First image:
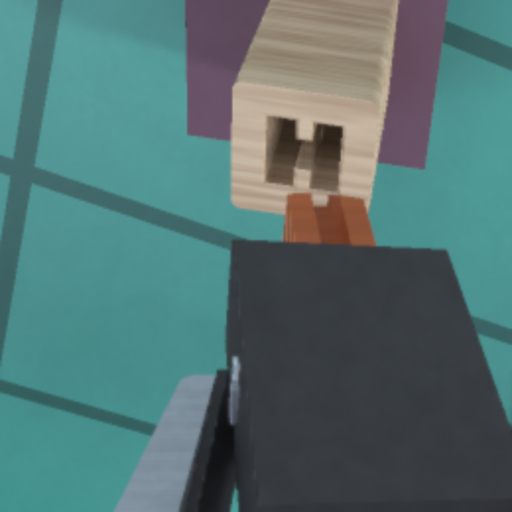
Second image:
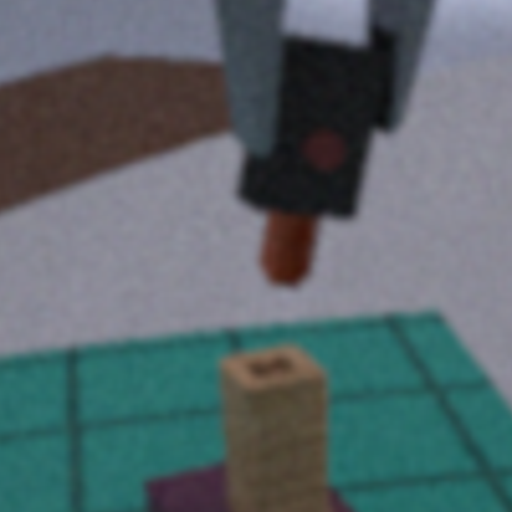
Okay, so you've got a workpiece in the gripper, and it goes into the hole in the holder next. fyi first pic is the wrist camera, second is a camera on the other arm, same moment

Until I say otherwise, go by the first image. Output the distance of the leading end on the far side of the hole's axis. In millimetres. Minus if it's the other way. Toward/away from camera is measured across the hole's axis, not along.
-2.8
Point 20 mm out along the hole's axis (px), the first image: (275, 253)
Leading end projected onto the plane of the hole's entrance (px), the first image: (334, 143)

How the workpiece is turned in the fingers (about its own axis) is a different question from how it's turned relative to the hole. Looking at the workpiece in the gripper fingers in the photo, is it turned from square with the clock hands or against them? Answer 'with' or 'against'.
with

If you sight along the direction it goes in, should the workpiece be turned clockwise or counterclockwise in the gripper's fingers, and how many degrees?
Counterclockwise, 12 degrees

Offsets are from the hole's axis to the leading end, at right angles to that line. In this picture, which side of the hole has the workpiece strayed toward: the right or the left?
It has strayed toward the right.

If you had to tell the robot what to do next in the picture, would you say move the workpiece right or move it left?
I'd say move it left.
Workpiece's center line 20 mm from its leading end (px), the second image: (300, 180)
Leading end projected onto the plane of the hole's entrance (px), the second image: (284, 358)
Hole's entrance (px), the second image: (271, 366)
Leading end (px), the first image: (318, 212)
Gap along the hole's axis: 14.9 mm

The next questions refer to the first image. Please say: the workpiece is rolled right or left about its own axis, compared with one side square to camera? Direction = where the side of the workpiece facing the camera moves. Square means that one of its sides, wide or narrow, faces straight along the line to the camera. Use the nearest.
Right
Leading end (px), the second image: (281, 284)
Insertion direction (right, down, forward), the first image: [0.00, -0.64, 0.77]
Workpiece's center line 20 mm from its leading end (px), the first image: (343, 332)

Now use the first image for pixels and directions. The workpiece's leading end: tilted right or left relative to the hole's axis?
Left
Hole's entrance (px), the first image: (302, 156)
